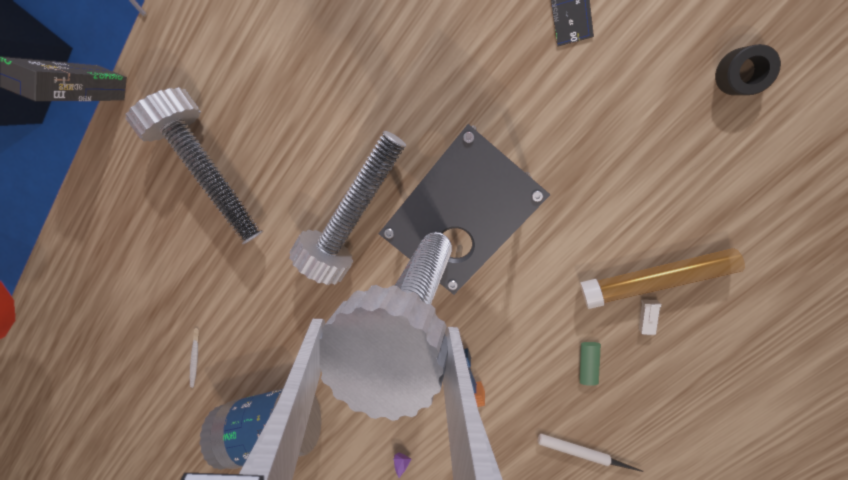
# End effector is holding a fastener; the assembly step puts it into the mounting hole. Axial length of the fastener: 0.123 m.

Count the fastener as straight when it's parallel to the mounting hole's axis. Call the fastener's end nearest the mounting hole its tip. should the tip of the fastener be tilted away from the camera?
yes
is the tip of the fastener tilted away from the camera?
no
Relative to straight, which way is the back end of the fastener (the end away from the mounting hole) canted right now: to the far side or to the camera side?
Far side
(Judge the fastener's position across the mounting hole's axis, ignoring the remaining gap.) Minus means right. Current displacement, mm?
11.2 mm
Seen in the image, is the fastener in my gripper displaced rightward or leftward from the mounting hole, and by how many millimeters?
Leftward, 11.2 mm
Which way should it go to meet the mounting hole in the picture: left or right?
Right
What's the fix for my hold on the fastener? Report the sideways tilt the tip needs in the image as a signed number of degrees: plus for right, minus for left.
-3°
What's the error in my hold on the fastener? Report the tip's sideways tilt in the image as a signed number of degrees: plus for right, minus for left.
3°
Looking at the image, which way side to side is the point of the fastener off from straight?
Right
